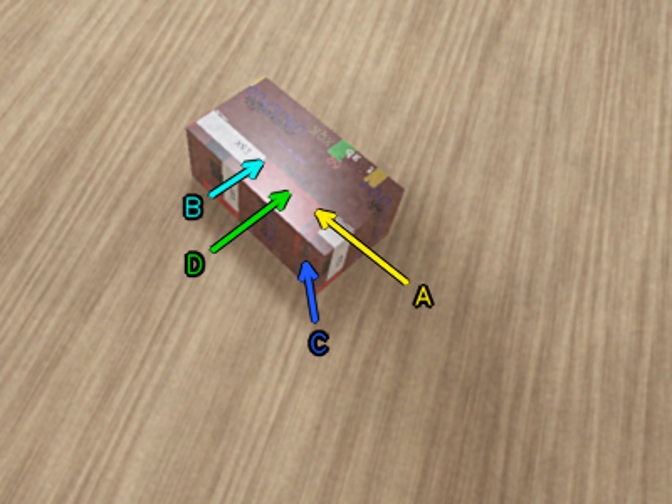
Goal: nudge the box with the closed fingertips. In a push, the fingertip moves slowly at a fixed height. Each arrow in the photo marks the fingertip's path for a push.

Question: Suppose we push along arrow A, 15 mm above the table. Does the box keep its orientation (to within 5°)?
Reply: Yes.

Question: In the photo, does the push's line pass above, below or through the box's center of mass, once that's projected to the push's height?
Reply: Through it

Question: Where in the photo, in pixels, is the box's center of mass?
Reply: [289, 181]
